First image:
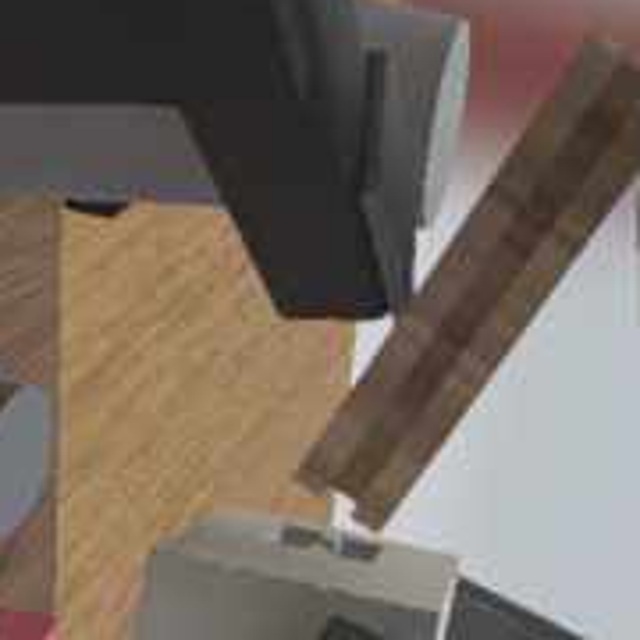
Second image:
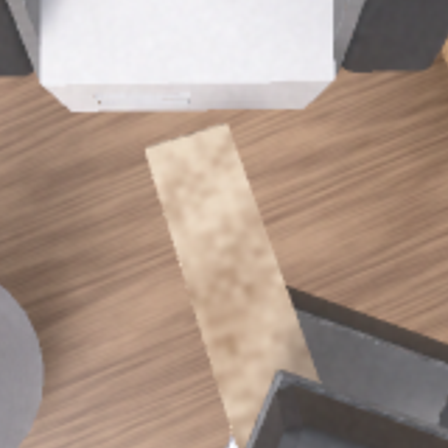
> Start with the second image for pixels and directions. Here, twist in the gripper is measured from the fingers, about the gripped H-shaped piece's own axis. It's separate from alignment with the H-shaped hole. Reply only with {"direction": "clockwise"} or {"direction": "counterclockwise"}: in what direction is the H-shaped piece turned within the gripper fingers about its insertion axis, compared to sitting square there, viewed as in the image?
{"direction": "clockwise"}

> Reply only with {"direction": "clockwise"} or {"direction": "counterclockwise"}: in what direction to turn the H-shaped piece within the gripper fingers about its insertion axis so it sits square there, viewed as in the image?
{"direction": "counterclockwise"}

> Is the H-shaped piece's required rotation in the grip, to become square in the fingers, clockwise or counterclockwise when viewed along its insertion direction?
Counterclockwise

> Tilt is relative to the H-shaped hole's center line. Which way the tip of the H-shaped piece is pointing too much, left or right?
It points too much to the left.

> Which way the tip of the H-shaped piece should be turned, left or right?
It should be turned to the right.

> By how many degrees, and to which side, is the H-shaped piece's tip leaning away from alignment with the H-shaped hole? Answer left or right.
15.3 degrees, left

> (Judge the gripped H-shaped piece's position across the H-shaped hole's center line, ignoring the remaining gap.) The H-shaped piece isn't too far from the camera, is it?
No, it isn't.

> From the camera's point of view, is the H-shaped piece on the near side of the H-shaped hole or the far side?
The near side.

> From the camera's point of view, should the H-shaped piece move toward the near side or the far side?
Toward the far side.

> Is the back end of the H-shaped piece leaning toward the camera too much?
Yes

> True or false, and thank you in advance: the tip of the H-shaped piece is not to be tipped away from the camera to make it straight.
True

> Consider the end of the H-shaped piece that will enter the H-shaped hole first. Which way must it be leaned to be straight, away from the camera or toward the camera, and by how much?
Toward the camera, 23.7°

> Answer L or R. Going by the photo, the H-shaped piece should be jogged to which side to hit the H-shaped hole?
L

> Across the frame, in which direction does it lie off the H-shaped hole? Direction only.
right
